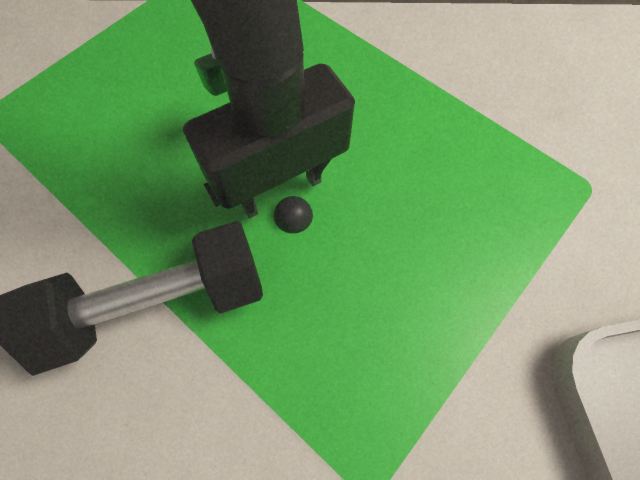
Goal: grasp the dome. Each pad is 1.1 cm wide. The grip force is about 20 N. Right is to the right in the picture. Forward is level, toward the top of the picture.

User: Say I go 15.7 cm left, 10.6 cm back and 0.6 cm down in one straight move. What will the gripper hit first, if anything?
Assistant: The dome
